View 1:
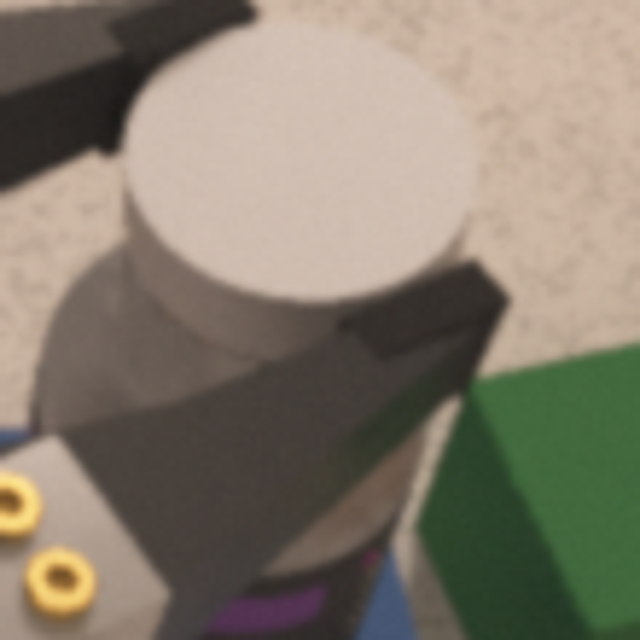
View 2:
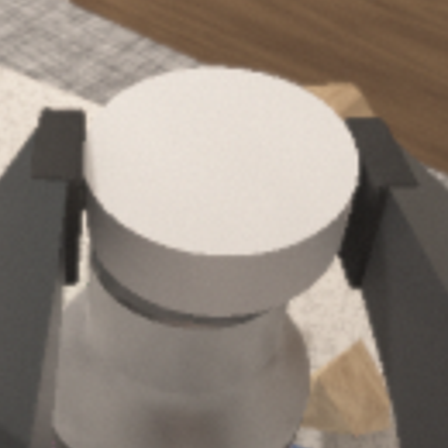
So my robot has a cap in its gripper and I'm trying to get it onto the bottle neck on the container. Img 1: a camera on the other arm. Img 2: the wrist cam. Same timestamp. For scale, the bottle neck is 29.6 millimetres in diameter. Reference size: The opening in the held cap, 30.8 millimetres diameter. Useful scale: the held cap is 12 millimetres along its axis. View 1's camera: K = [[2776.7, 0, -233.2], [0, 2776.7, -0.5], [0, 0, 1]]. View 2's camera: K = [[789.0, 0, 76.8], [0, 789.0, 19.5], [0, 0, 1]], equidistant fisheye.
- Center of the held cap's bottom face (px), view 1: (292, 224)
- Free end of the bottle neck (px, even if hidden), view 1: (270, 242)
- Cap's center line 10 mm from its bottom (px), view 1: (298, 165)
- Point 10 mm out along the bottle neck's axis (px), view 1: (285, 186)
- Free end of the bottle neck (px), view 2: (195, 245)
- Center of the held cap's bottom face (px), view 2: (215, 213)
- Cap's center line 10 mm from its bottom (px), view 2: (220, 159)
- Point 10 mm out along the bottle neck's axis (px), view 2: (202, 191)
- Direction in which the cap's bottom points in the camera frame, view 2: [0.05, 0.84, 0.54]
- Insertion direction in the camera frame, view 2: [-0.01, 0.88, 0.47]
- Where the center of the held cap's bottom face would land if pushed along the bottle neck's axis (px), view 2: (210, 245)
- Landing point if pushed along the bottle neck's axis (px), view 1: (283, 257)
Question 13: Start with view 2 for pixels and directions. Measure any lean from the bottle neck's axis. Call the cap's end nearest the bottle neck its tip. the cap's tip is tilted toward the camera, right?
no
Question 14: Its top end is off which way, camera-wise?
Toward the camera.
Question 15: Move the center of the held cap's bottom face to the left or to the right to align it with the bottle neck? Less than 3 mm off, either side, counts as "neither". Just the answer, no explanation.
neither
